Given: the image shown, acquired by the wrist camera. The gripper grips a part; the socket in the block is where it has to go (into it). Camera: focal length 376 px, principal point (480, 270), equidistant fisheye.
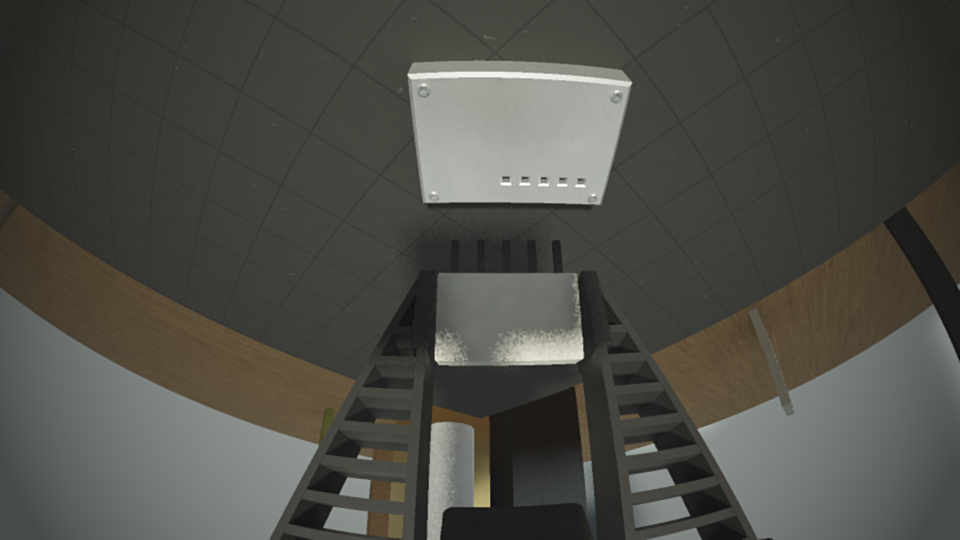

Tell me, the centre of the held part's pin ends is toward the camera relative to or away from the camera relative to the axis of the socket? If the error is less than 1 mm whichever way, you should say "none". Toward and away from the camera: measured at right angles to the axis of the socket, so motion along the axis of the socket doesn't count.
toward

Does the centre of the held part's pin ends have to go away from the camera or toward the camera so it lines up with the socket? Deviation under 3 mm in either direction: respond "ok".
away

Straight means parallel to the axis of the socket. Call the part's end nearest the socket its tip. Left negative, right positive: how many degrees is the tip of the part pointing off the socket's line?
3°

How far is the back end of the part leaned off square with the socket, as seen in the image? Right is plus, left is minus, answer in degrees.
-3°
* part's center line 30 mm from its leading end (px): (508, 335)
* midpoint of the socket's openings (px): (544, 181)

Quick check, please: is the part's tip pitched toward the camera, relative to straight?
Yes

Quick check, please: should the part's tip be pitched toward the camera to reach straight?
No
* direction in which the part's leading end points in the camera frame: [0.00, -0.93, 0.38]

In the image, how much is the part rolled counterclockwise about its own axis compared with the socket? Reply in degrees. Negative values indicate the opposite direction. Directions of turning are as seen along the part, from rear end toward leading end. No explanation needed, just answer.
0

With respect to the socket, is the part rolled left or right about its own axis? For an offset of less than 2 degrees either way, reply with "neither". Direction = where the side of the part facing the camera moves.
neither
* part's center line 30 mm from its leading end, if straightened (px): (510, 323)
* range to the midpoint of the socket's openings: 15.8 cm

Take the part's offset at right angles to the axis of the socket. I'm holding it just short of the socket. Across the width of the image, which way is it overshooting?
To the left.

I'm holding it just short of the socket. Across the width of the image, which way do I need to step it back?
To the right.
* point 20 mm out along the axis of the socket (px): (550, 213)
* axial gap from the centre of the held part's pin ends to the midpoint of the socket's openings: 42.8 mm
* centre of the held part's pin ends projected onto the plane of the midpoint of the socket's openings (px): (500, 164)
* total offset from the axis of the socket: 20.2 mm
